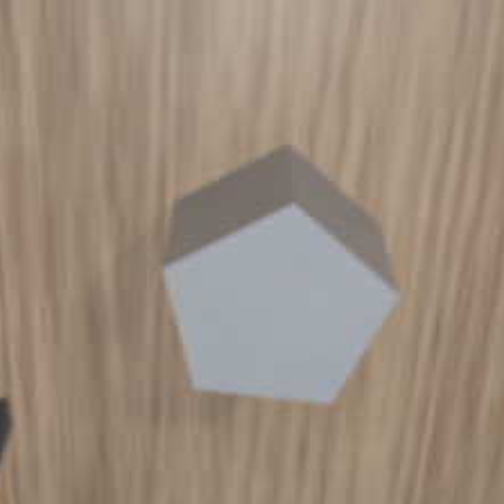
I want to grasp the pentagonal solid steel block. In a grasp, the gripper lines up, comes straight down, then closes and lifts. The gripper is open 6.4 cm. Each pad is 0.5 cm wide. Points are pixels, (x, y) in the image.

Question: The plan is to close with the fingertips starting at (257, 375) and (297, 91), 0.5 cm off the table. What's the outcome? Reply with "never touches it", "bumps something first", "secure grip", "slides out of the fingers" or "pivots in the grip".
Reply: secure grip
